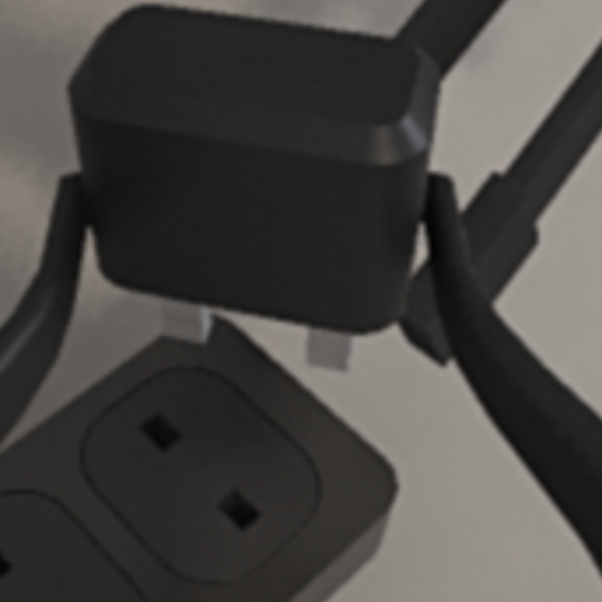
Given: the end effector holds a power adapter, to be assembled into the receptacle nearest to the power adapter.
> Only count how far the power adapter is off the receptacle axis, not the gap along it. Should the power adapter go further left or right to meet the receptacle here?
left
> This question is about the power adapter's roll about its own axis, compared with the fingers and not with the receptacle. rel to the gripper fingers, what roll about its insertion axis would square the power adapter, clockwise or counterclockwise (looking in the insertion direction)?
counterclockwise
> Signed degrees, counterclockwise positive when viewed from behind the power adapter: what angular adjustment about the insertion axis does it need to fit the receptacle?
-32
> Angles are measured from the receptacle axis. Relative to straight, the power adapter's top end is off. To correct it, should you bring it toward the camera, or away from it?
toward
